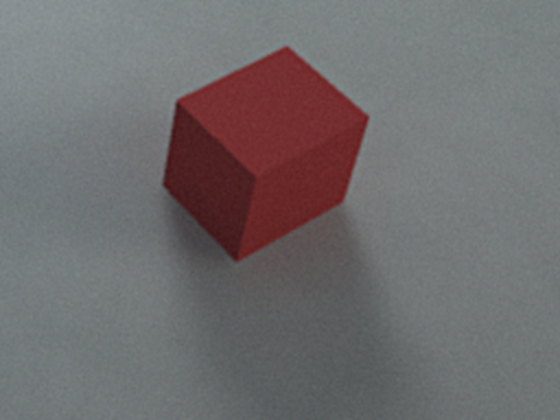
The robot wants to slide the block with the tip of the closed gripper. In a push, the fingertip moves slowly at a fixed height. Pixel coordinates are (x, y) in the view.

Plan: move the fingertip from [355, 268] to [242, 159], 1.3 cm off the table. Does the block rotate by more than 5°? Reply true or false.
true
